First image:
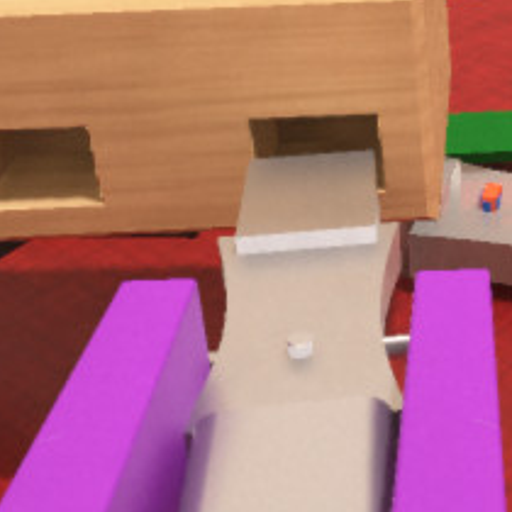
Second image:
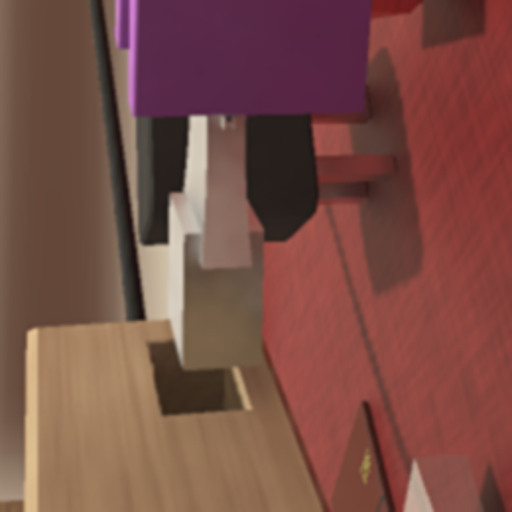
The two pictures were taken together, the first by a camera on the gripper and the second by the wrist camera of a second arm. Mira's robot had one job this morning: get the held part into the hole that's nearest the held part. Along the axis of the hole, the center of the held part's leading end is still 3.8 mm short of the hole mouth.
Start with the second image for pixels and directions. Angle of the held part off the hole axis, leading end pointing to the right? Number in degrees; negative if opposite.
+1
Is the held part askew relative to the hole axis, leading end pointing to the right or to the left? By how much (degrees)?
1 deg right
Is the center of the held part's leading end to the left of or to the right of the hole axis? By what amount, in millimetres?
2 mm right
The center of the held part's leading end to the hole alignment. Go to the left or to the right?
Left
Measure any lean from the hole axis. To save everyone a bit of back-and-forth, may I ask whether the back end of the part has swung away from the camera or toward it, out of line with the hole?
Away
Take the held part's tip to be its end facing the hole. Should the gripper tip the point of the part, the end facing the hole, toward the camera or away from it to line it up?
Away from it
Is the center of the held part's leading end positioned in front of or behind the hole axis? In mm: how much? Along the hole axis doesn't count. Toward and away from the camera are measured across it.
0 mm
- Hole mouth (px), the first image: [317, 156]
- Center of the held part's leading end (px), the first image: [316, 188]
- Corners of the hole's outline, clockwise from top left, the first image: [248, 120], [377, 114], [384, 190], [260, 196]
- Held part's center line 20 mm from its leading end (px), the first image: [307, 300]
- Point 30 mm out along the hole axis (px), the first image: [270, 326]
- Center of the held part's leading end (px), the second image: [212, 341]
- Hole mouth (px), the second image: [196, 373]
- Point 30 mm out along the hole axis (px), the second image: [202, 124]
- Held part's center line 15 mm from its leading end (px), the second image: [214, 213]
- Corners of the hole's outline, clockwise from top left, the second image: [148, 341], [225, 336], [249, 408], [162, 415]
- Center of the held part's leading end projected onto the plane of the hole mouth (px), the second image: [211, 371]
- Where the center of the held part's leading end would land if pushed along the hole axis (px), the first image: [320, 170]
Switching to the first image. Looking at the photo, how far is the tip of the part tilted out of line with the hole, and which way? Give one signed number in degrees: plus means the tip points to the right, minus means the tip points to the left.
-6°
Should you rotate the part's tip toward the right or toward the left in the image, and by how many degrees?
Toward the right, 6°
